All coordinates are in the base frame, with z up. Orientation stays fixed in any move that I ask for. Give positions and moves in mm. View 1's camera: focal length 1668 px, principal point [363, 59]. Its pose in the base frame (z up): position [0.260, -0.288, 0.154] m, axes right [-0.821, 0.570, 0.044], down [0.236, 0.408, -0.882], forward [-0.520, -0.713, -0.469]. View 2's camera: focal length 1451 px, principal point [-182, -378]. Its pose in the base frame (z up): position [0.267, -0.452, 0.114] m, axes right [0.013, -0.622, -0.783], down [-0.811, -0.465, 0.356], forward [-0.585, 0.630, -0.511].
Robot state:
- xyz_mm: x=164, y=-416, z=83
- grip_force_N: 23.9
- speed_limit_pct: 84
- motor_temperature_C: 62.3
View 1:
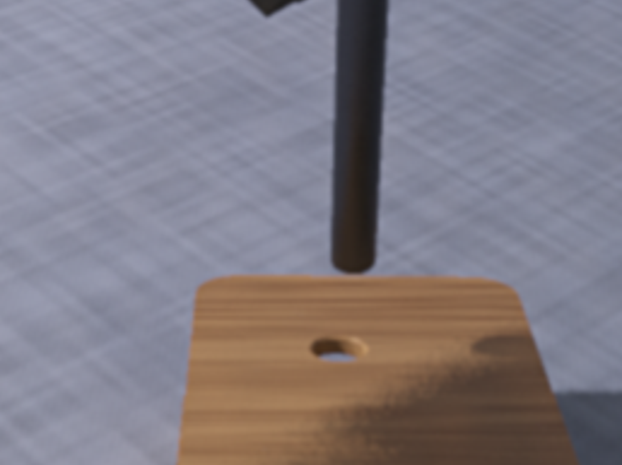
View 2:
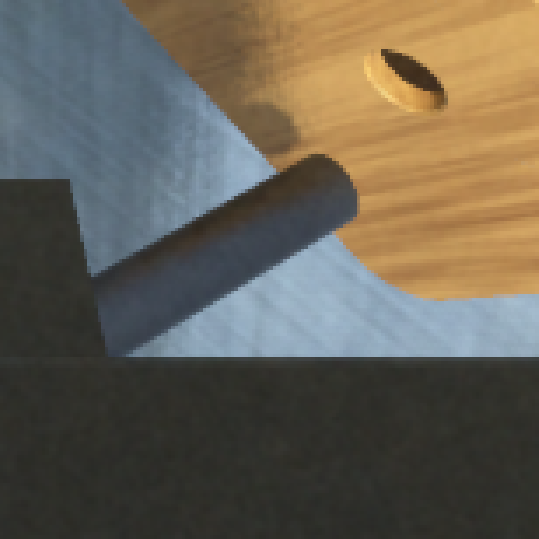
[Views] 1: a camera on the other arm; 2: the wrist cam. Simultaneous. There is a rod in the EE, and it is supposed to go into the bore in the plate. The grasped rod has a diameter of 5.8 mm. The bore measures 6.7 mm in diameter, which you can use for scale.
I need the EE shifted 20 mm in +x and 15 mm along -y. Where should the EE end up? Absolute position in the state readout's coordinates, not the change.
x=184, y=-431, z=83

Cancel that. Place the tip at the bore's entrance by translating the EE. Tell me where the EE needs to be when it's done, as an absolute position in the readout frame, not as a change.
x=167, y=-415, z=72
